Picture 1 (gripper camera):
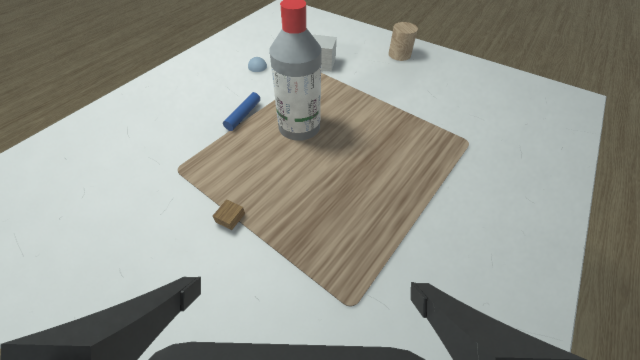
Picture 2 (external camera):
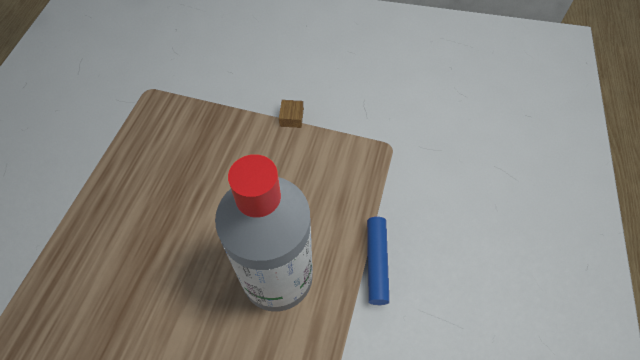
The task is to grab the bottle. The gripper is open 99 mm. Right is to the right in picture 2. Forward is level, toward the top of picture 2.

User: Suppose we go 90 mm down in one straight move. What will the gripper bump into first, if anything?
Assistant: Nothing
